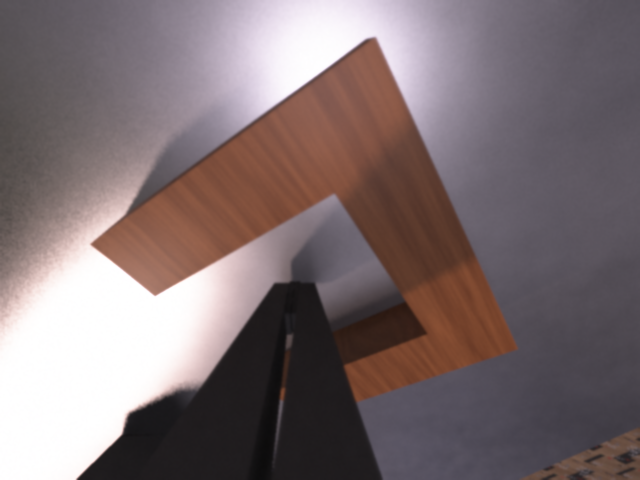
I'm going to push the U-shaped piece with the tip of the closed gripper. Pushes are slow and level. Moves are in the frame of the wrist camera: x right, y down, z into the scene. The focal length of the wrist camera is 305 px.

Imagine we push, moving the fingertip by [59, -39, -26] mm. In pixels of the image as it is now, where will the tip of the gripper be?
[454, 192]

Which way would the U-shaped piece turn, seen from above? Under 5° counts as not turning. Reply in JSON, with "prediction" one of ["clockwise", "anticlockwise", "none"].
{"prediction": "none"}
